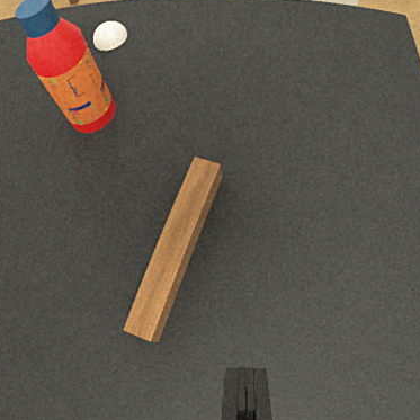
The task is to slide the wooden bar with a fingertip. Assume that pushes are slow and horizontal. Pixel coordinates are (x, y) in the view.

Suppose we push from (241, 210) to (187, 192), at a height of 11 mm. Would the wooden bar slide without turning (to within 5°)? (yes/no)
no
